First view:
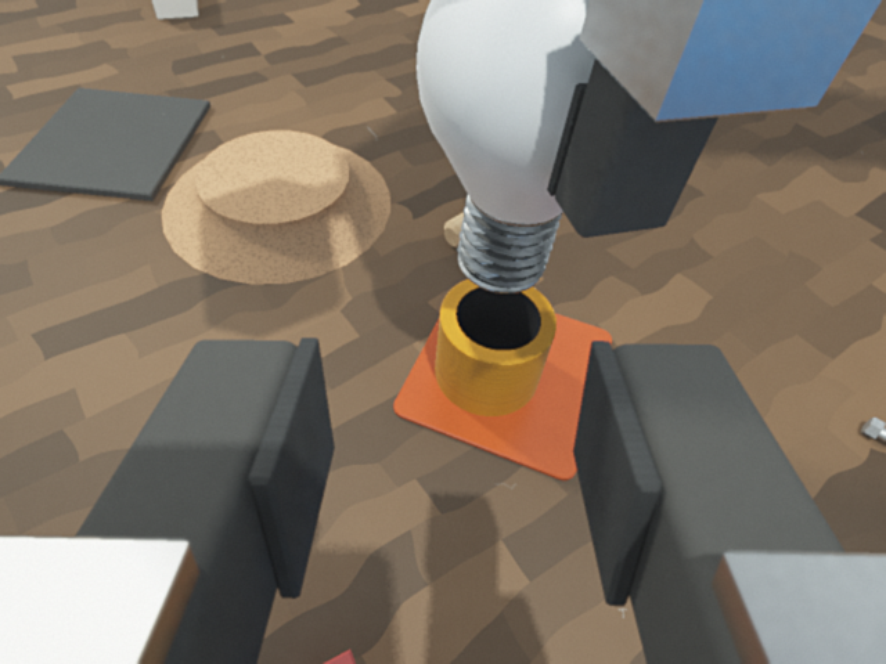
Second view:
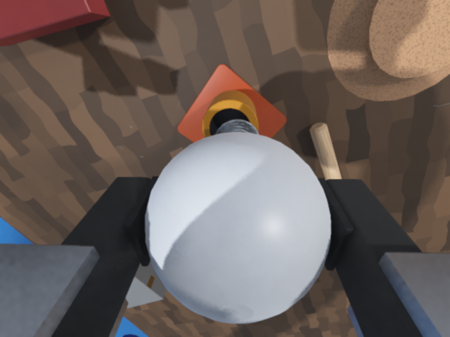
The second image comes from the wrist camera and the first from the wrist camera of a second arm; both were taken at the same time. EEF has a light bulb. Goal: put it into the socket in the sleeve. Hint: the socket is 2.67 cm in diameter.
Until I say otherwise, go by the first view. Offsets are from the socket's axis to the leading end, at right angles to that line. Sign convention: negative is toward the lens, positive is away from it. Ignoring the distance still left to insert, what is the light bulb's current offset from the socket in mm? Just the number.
4.3
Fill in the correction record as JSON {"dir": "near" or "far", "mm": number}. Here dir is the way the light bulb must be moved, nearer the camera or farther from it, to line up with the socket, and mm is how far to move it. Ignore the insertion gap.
{"dir": "near", "mm": 4.3}
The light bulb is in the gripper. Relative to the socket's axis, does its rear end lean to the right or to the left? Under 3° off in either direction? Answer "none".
none
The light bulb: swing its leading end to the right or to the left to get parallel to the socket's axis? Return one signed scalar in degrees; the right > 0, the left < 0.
1
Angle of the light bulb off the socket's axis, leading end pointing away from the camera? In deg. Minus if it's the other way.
-2
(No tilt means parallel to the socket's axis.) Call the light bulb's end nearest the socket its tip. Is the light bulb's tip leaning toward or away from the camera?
It's leaning toward the camera.
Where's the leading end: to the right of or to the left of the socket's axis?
Left
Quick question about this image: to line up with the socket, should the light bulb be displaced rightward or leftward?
It should be displaced rightward.
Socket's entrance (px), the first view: x=498, y=316
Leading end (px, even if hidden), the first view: x=500, y=263
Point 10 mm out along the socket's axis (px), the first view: x=503, y=294
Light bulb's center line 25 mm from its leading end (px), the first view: x=516, y=194
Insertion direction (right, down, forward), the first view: [-0.05, 0.63, 0.77]
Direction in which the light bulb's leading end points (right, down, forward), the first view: [-0.08, 0.65, 0.76]
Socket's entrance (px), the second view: x=230, y=129
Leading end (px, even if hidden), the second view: x=237, y=140
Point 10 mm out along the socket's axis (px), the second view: x=229, y=135
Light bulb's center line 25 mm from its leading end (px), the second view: x=237, y=163
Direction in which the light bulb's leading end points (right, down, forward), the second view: [0.03, -0.56, 0.83]
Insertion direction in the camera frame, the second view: [0.05, -0.53, 0.85]
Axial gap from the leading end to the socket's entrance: 18.1 mm
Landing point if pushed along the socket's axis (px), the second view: x=237, y=128
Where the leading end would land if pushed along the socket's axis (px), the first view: x=492, y=304
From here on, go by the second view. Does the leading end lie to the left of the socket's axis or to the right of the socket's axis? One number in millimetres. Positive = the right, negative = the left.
5.0
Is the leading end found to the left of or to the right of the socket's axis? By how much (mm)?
Right, 5.0 mm
